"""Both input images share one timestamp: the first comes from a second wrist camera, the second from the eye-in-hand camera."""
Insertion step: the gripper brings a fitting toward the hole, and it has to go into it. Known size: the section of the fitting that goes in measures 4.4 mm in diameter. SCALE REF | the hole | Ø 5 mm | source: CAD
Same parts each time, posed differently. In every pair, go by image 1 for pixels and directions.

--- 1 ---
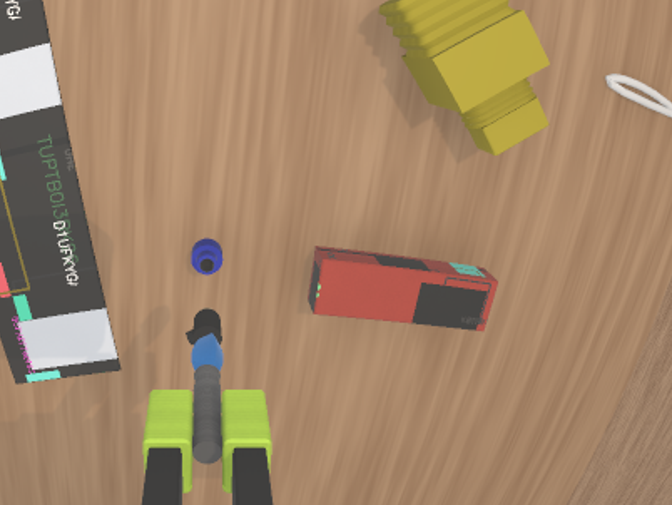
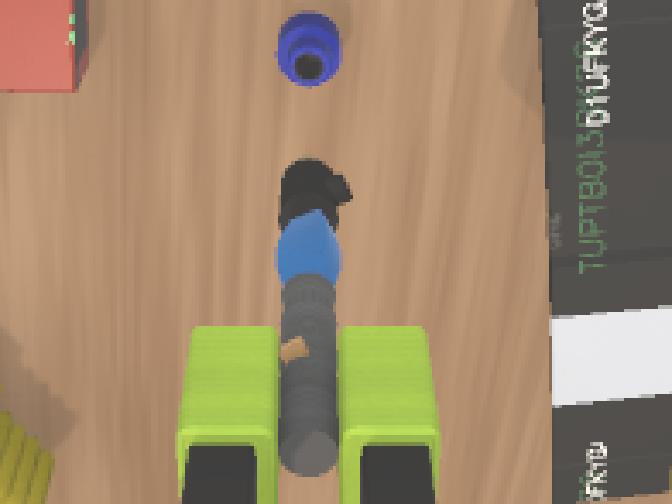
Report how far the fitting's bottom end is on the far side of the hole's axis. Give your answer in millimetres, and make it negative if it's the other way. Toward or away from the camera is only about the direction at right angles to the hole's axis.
0

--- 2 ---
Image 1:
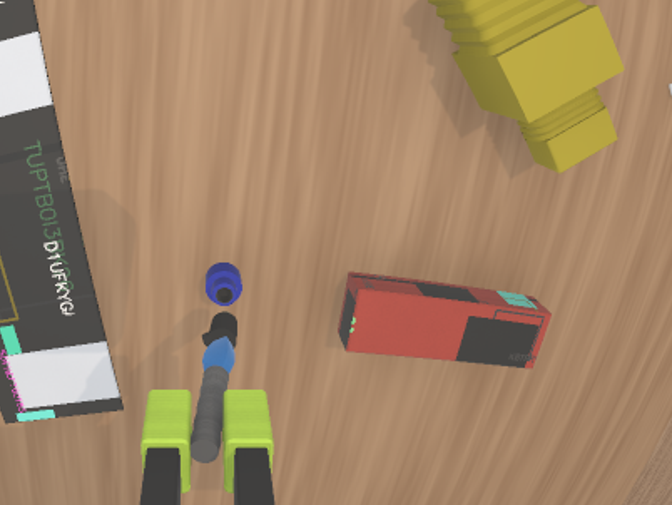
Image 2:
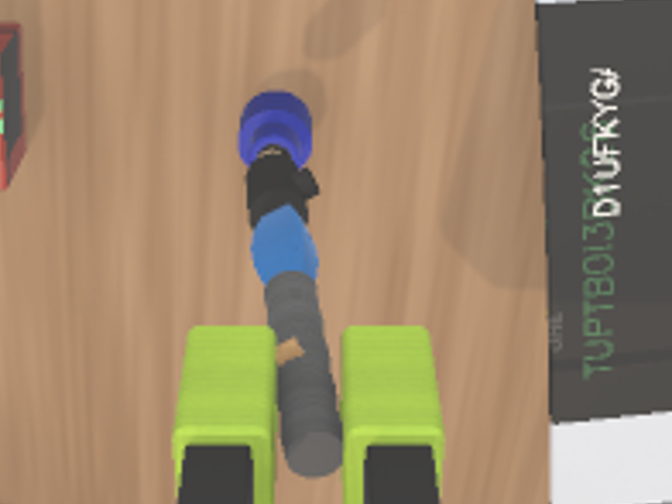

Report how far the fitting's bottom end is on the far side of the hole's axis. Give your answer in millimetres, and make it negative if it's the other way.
3

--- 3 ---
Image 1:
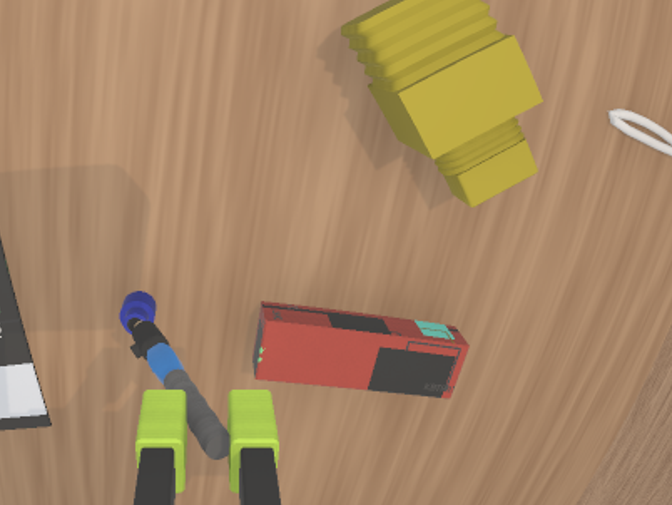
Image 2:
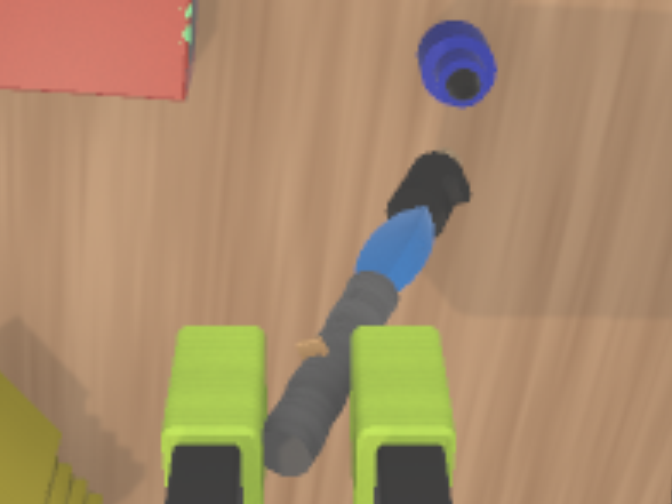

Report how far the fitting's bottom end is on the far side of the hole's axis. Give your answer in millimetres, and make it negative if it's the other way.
-7

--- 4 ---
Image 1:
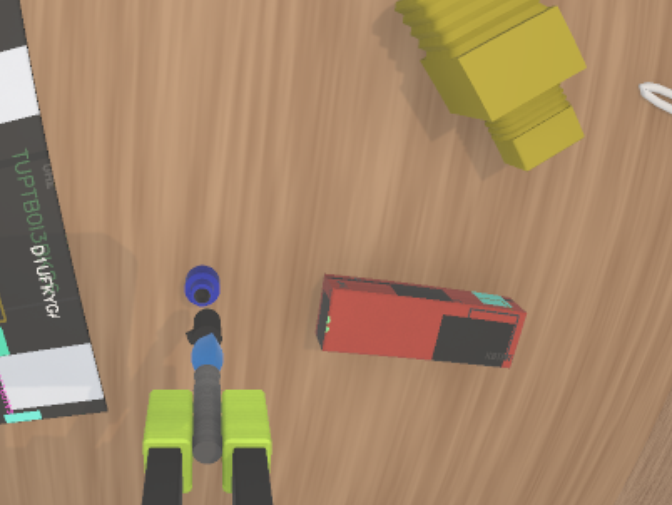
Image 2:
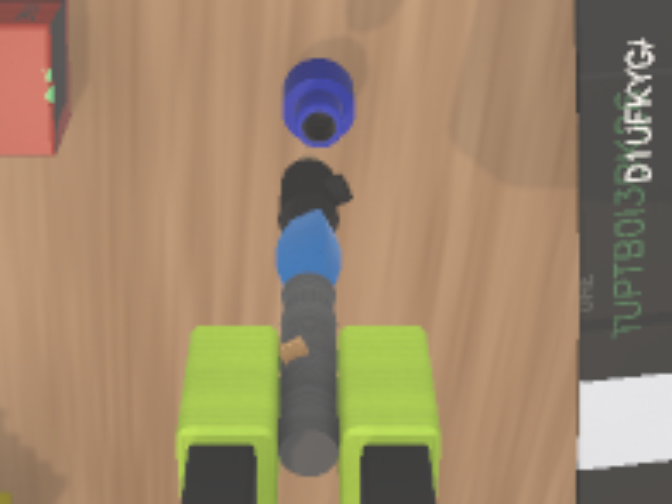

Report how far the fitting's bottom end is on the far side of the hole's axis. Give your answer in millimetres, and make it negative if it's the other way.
0
